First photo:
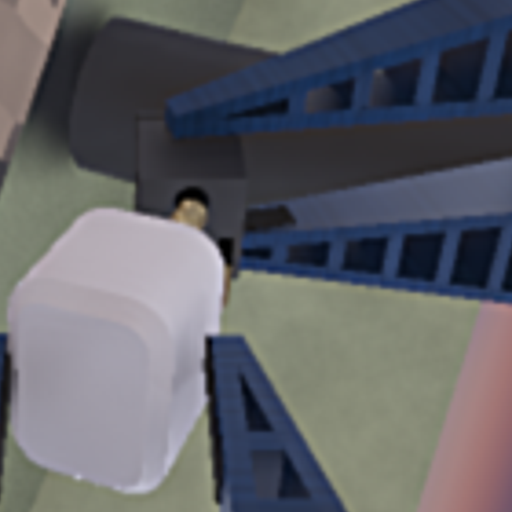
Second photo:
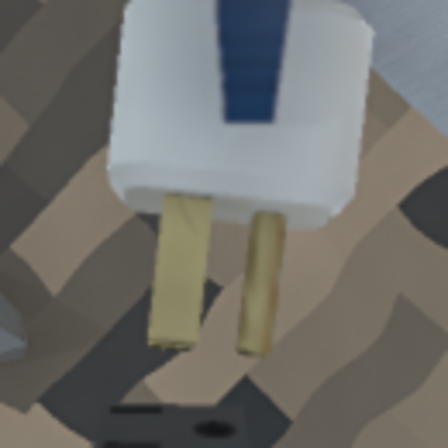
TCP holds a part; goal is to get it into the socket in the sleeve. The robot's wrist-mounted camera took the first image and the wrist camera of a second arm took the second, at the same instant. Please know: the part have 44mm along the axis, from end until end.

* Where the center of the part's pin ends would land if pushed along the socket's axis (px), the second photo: (206, 427)
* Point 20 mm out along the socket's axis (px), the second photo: (175, 286)
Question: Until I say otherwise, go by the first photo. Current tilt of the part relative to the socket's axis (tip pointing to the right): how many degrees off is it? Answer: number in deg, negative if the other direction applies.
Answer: 21.4
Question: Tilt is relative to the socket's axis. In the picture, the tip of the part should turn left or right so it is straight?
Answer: left
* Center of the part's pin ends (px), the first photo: (191, 245)
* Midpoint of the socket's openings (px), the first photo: (189, 230)
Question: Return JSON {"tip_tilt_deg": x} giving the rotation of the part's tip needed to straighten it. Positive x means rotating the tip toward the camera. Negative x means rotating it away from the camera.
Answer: {"tip_tilt_deg": 8.2}
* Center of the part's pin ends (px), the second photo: (209, 351)
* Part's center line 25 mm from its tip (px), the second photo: (230, 163)
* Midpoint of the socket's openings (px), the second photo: (171, 428)
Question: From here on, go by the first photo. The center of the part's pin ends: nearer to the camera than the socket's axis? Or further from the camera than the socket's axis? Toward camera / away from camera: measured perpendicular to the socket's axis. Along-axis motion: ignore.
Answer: Nearer
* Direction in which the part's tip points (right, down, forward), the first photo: [0.38, -0.49, 0.78]
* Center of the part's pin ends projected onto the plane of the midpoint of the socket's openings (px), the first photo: (187, 207)
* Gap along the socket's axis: 11 mm
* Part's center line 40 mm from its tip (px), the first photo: (92, 382)
